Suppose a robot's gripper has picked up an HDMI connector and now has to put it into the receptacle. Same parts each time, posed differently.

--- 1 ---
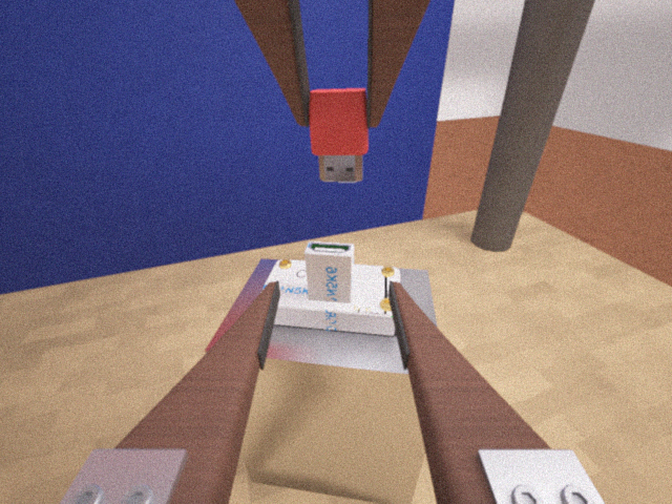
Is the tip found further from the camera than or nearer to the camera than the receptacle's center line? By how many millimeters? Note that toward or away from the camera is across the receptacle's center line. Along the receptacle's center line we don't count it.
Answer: 1.4 mm nearer

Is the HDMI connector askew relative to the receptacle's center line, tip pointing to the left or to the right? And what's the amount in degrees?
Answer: 2° right

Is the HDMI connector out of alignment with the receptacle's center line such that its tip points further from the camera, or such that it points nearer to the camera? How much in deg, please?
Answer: 0°
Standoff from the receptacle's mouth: 27.4 mm

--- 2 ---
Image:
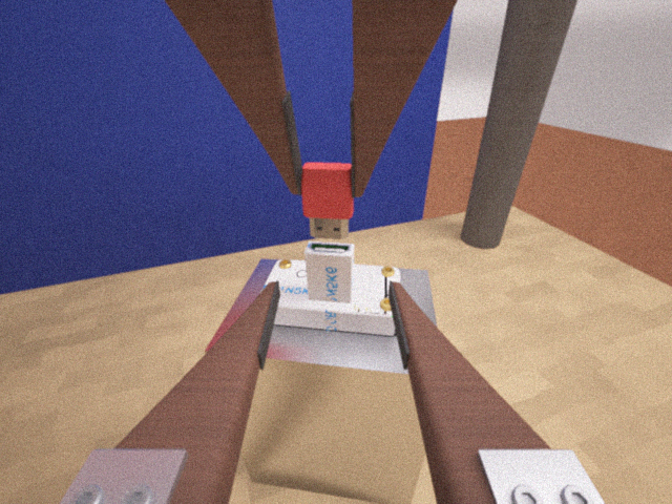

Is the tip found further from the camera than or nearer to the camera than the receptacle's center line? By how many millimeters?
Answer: 0.0 mm

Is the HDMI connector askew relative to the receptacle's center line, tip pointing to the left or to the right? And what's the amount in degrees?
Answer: 0°

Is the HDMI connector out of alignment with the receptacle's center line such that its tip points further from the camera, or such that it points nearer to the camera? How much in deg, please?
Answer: 0°
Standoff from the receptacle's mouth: 5.2 mm

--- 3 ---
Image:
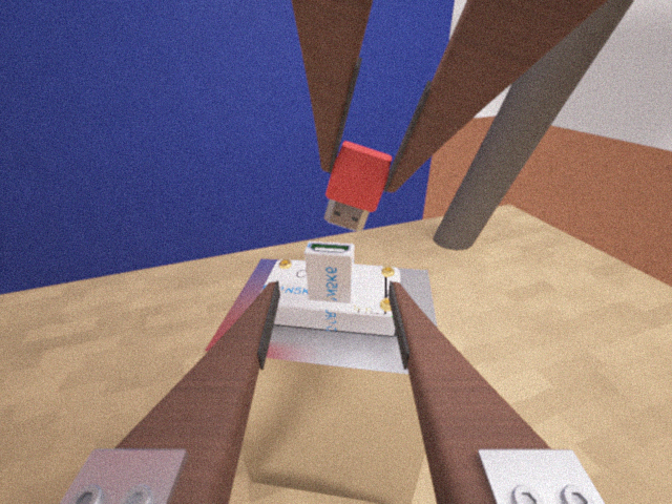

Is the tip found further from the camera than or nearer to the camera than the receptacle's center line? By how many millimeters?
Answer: 4.0 mm nearer

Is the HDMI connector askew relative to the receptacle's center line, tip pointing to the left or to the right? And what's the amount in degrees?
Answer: 16° left

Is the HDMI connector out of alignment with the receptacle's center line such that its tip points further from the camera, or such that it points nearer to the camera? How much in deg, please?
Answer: 2° further
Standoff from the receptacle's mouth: 12.2 mm

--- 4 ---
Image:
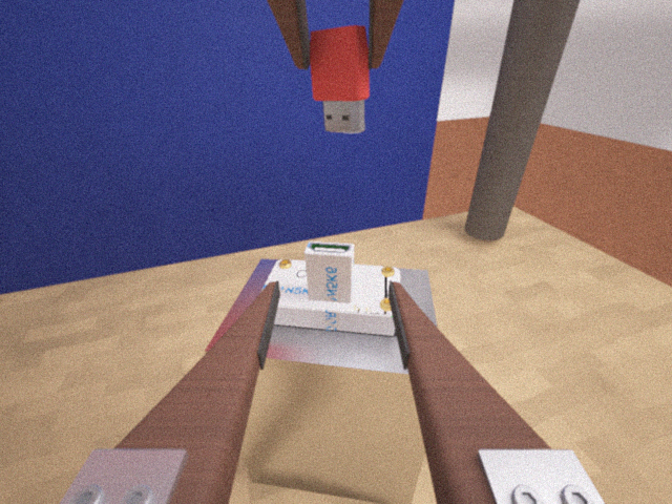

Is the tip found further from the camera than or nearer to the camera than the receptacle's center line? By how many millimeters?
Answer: 2.6 mm further

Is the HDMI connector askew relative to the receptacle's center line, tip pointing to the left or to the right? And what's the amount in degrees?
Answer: 3° right

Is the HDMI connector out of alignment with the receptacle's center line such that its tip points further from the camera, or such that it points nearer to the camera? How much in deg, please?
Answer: 1° nearer
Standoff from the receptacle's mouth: 42.0 mm

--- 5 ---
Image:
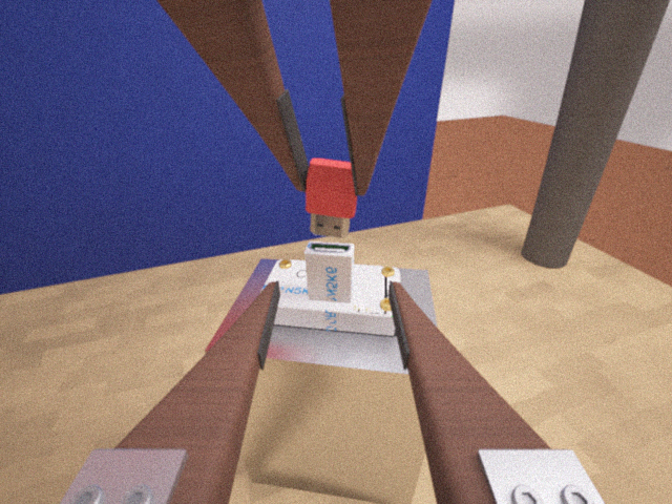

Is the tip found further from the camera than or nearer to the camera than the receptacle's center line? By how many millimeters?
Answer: 0.3 mm further

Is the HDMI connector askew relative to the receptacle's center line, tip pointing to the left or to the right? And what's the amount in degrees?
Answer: 6° left

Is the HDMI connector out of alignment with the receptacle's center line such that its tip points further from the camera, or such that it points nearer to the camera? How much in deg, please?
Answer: 0°
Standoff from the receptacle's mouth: 6.1 mm

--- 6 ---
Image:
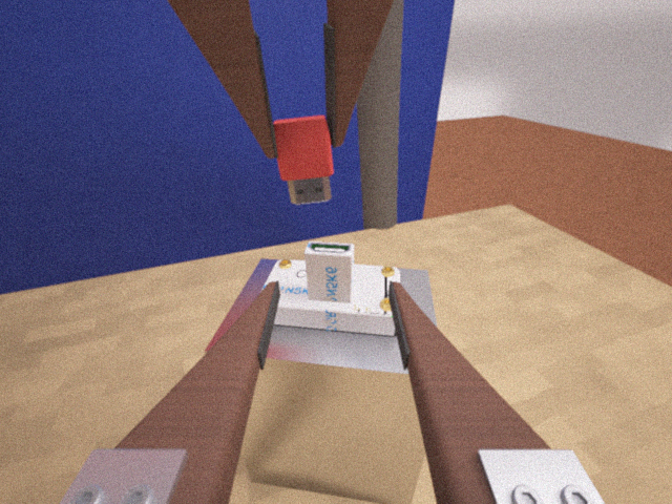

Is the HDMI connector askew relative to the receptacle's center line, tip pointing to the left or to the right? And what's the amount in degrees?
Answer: 5° right

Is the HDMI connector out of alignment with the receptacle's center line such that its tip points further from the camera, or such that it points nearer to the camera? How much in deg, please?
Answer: 1° nearer
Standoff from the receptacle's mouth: 19.7 mm

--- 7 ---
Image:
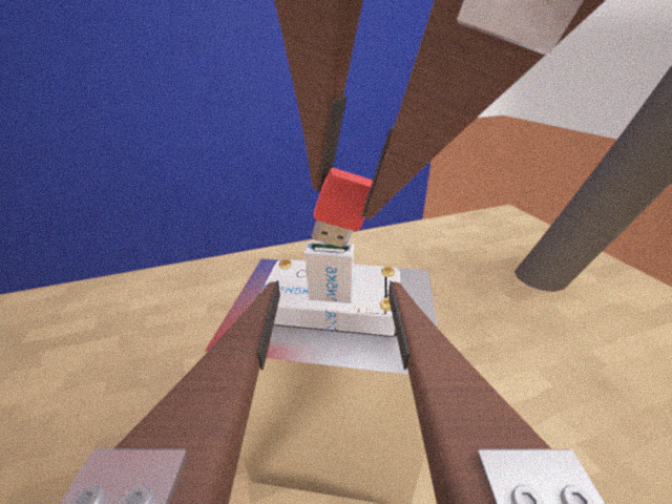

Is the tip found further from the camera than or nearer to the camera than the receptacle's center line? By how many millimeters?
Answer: 0.1 mm further

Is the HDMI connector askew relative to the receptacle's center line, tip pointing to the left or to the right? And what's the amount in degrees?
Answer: 19° left

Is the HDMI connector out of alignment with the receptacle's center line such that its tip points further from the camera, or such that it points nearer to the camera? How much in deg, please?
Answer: 3° further
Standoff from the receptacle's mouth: 3.0 mm

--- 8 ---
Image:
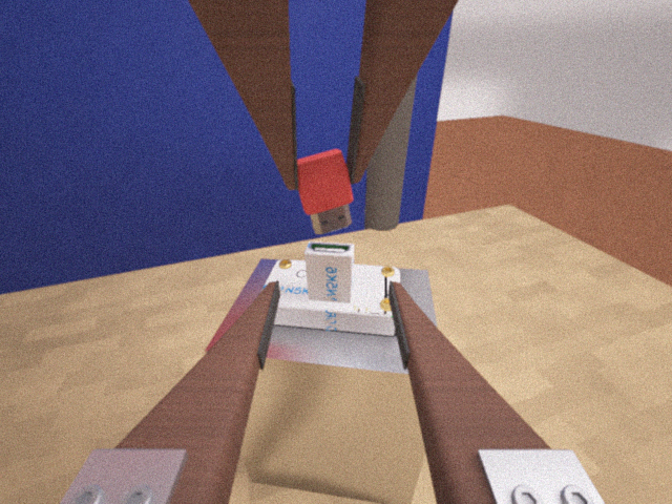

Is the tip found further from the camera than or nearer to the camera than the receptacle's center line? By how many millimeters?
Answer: 0.3 mm nearer

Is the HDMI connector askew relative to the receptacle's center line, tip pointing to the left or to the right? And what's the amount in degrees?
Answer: 10° right

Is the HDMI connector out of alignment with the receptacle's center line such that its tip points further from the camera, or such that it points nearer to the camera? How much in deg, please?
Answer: 2° nearer
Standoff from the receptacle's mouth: 8.7 mm
